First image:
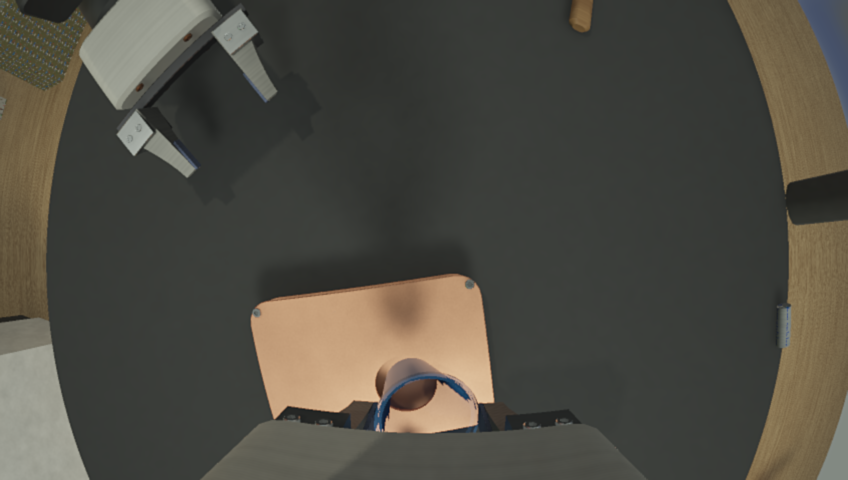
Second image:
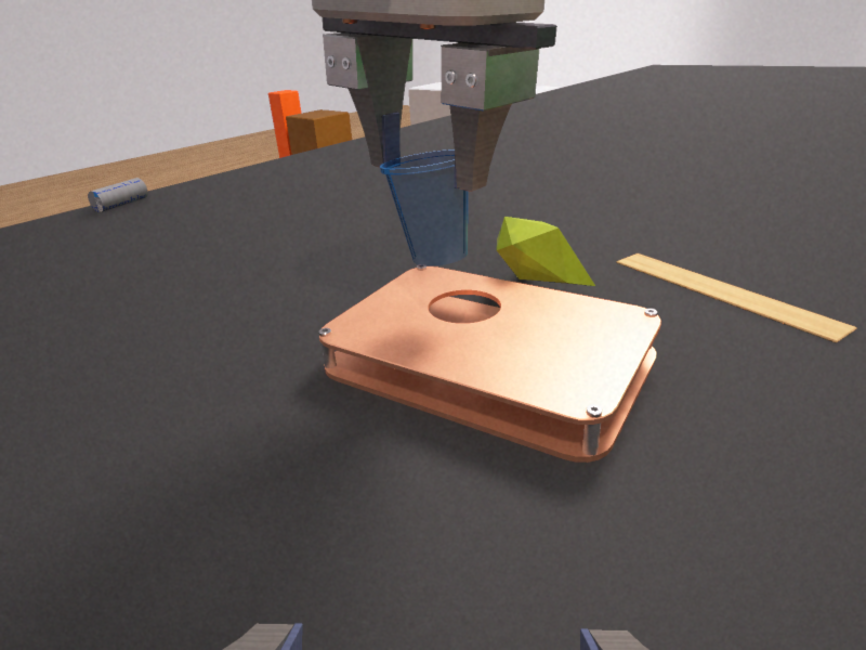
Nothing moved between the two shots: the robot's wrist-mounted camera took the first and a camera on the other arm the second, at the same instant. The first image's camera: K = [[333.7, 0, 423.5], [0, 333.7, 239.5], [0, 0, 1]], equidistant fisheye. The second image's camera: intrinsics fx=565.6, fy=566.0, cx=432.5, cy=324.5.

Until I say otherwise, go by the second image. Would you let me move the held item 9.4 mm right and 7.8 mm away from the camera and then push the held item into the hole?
No. Swing the held item's rear end 6° right and 4° towards the camera, pivoting on its tip. Then make that move, and slide it straight in.
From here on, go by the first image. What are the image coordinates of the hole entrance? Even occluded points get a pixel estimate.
(406, 384)
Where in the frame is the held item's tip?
(411, 381)
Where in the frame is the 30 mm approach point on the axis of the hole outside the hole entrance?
(406, 409)
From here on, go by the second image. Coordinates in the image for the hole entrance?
(464, 305)
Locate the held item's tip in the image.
(440, 256)
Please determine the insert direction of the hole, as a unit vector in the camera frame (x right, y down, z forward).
[0.05, 0.87, 0.48]
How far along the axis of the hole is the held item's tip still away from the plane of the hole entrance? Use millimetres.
26.7 mm
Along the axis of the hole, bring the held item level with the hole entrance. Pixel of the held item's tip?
(443, 314)
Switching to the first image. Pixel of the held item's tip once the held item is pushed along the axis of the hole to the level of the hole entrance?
(410, 363)
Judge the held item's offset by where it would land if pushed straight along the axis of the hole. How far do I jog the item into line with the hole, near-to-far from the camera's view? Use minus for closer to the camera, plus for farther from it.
+12.0 mm
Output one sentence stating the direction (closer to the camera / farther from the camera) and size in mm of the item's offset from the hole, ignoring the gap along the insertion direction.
The item is 12.0 mm closer to the camera.
